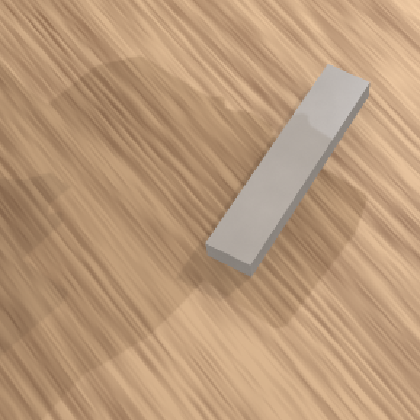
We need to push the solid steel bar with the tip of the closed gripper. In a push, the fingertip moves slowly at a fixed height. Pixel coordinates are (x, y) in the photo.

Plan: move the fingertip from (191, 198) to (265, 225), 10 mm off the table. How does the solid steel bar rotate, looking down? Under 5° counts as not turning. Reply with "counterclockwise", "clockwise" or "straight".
counterclockwise
